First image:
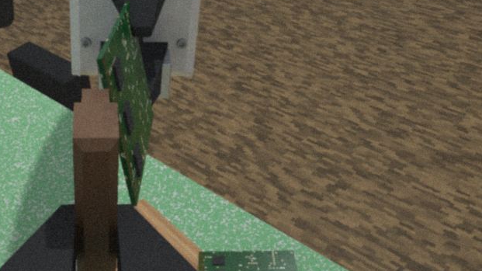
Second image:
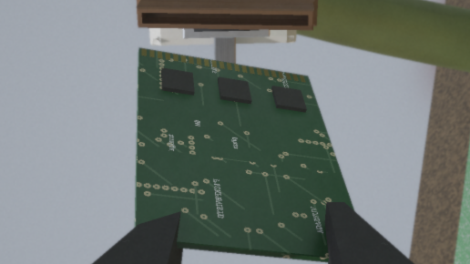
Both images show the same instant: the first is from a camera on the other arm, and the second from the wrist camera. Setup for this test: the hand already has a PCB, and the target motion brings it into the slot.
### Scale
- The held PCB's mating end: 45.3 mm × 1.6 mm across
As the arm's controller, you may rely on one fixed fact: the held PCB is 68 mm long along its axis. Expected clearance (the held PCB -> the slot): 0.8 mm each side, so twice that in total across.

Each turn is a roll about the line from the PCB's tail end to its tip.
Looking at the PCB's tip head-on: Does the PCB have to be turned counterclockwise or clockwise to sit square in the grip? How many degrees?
Clockwise, 14 degrees
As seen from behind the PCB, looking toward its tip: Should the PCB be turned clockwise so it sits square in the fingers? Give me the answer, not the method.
No
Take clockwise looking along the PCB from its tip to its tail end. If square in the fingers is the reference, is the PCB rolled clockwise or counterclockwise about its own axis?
Counterclockwise
